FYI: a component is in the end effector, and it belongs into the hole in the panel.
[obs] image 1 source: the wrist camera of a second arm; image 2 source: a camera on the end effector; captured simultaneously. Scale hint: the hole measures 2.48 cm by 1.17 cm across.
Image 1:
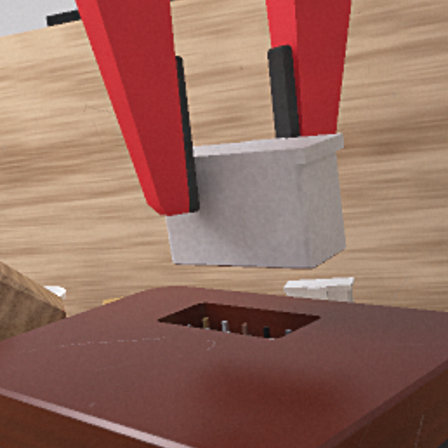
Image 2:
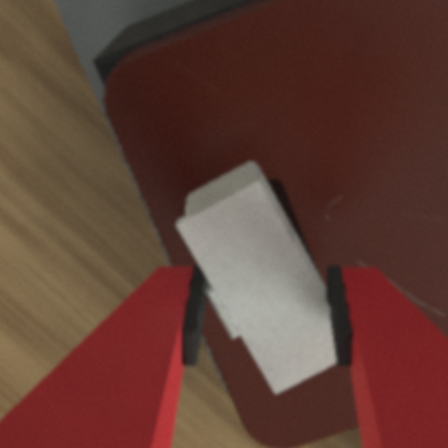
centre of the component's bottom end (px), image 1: [256, 256]
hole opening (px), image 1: [235, 318]
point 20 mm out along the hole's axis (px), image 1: [219, 191]
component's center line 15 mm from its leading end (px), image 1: [242, 155]
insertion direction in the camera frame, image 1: [0.14, 0.97, 0.18]
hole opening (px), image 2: [272, 263]
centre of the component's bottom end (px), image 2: [260, 251]
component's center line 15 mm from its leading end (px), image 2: [266, 287]
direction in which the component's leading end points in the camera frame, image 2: [-0.05, -0.24, 0.97]
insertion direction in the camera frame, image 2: [-0.01, -0.28, 0.96]
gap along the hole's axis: 10 mm
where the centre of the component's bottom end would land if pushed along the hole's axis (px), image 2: [260, 228]
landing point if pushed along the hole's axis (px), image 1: [264, 323]

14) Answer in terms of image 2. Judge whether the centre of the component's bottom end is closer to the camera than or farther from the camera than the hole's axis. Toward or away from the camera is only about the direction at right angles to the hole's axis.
closer

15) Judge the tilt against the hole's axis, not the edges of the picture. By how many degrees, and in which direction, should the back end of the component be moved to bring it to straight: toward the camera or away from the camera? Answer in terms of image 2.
1.7°, away from the camera

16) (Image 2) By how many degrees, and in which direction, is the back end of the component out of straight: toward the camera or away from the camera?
1.7°, toward the camera

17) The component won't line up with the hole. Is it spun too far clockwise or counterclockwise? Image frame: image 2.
It's spun 7.0° too far counterclockwise.

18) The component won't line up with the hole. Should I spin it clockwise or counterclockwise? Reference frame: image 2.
Spin it 7.0° clockwise.

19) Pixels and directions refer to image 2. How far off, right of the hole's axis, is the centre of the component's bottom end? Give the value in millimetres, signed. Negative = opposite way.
-2

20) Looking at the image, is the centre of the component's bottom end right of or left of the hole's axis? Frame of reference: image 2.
left

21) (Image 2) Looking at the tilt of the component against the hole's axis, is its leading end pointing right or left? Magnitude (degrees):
left, 2.4°

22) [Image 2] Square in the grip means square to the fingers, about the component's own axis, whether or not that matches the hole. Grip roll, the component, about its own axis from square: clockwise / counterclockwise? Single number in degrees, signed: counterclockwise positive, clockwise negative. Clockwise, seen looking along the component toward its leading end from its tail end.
+28.5
